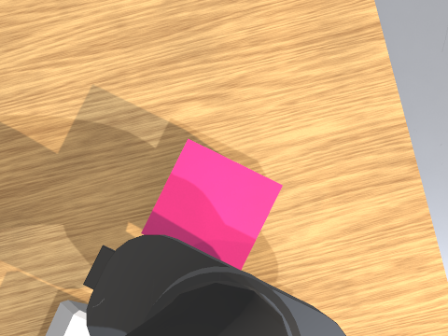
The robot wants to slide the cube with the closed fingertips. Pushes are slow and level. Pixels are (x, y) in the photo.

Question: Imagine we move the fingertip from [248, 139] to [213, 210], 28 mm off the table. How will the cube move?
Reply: It slides along with almost no turn.
